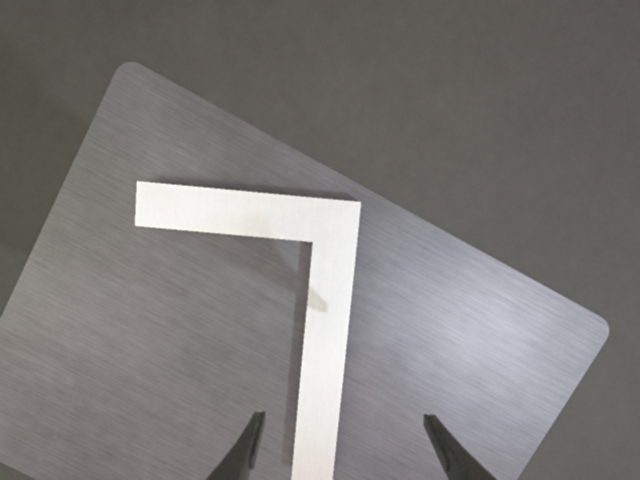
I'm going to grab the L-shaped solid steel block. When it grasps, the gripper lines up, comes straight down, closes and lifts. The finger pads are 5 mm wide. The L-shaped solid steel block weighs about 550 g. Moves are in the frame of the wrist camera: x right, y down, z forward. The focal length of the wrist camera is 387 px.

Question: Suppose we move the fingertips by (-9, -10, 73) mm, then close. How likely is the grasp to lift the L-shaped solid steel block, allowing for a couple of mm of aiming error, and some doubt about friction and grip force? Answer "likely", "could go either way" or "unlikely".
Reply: could go either way
